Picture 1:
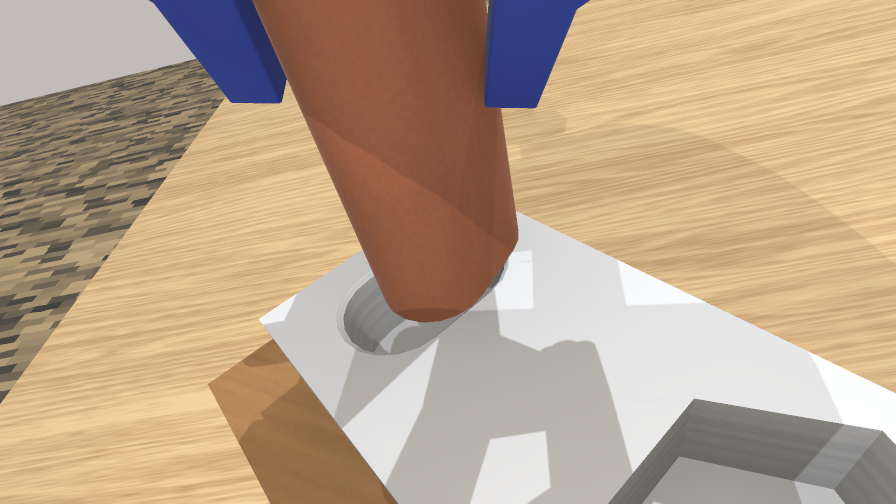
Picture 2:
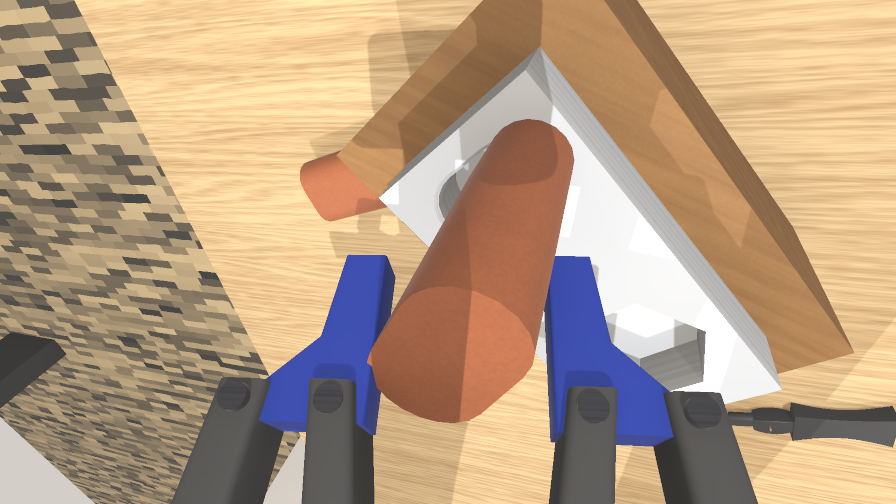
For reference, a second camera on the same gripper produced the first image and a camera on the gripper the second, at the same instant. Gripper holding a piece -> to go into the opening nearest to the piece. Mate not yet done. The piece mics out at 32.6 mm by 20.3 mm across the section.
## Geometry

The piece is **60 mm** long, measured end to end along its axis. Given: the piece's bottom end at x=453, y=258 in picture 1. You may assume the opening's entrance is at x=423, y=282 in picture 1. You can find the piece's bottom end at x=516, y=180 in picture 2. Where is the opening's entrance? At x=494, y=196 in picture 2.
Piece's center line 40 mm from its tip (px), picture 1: x=396, y=52
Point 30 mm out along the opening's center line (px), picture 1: x=374, y=142
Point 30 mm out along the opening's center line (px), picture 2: x=462, y=267
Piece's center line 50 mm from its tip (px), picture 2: x=461, y=319
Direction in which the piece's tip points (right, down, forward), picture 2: [0.28, -0.59, 0.76]
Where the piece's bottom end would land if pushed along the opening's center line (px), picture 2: x=516, y=179
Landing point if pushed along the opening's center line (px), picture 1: x=453, y=259
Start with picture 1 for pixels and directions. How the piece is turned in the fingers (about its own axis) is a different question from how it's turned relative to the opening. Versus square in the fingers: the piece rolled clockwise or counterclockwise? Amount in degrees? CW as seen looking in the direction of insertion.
Clockwise, 30°
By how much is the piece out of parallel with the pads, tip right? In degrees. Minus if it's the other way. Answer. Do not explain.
12
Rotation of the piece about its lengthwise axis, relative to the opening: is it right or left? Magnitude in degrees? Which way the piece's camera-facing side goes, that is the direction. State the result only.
Right, 18°
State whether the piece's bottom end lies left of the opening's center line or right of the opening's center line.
Right
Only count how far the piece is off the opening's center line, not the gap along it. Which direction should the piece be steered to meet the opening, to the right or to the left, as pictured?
It should be steered to the left.
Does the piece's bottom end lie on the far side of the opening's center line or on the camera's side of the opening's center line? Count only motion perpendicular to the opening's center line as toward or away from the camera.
Far side
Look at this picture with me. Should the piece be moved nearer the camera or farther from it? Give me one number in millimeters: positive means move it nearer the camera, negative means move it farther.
+3.9 mm
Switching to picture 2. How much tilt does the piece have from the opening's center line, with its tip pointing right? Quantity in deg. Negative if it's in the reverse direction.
0
